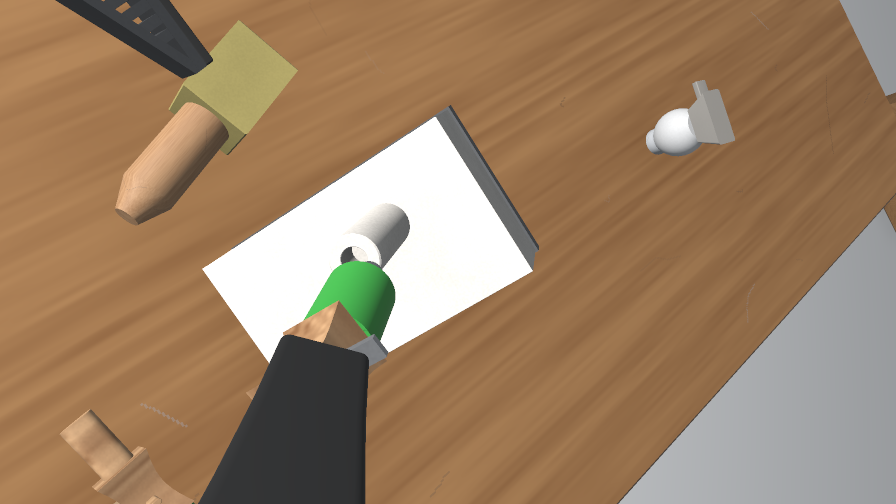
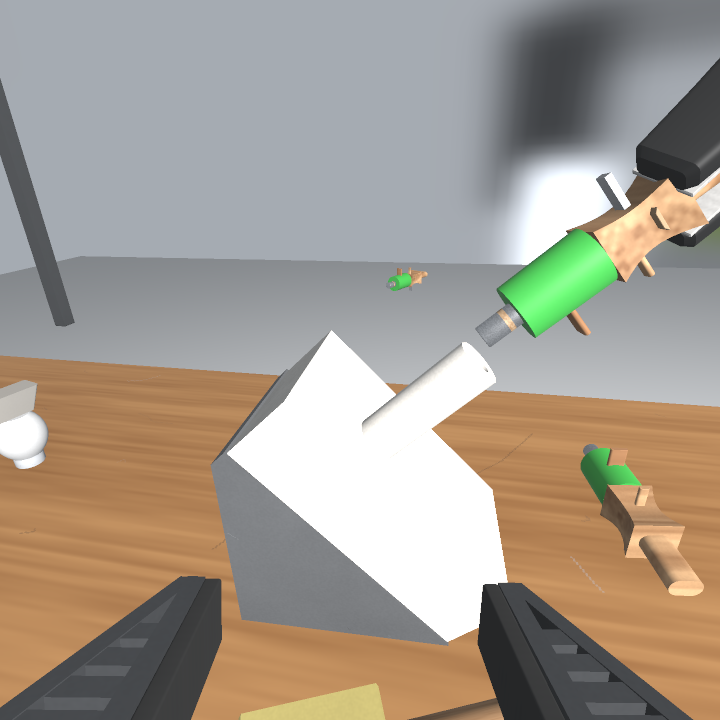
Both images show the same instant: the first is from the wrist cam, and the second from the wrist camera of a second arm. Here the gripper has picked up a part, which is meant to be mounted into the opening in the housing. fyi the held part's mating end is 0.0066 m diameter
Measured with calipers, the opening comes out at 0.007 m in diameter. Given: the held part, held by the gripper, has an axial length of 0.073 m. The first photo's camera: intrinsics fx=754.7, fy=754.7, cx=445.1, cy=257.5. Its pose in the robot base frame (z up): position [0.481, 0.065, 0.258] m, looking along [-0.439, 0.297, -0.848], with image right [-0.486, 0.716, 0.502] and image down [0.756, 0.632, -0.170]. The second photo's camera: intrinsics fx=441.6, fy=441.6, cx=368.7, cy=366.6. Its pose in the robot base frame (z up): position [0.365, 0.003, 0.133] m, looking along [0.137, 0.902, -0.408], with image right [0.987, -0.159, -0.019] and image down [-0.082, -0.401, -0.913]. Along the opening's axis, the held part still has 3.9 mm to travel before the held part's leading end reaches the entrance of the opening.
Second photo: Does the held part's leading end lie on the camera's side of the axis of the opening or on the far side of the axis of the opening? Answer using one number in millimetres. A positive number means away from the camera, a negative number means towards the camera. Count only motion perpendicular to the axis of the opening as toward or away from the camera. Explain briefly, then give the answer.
The second photo: leading end at (482, 338), opening at (480, 361)
The first photo: leading end at (370, 272), opening at (354, 260)
Let g be the gap along the axis, d the offset away from the second photo's camera, and s the offset downward in the second photo
s ≈ -4.5 mm
In the second photo it looks 4.3 mm out along the axis: 0.98 g + 0.19 d = 4.3
In the first photo it looks 4.9 mm across the axis (right is positive): 0.83 d - 0.56 s = 4.9
Solving: g = 3.8 mm, d = 2.9 mm
Answer: +2.9

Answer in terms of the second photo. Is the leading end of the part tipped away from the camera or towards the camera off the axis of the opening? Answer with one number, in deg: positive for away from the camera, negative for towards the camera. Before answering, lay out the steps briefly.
If it were straight, the part would be seen about 81° from end-on
It's seen about 91° from end-on
Its tail end leans 91 - 81 = 10° away from the camera, so its leading end points towards the camera
Answer: -10

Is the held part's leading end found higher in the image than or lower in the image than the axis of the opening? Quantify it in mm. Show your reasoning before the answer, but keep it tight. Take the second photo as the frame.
Leading end at (482, 338), opening at (480, 361)
Gap along the axis ≈ 3.9 mm
Pushed straight in, it lands at (470, 346)
Its miss has a component of 17.0 px up in the image
Scale that way ≈ 3.75 px/mm
Offset = 17.0 / 3.75 = 4.5 mm
Answer: higher, 4.5 mm
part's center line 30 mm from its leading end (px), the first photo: (339, 336)
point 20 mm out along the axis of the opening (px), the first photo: (331, 284)
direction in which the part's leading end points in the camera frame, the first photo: [0.12, -0.43, 0.89]
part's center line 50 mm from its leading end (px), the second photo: (651, 212)
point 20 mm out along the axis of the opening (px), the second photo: (544, 312)
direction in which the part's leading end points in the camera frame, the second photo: [-0.77, 0.60, 0.22]
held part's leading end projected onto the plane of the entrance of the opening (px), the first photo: (374, 268)
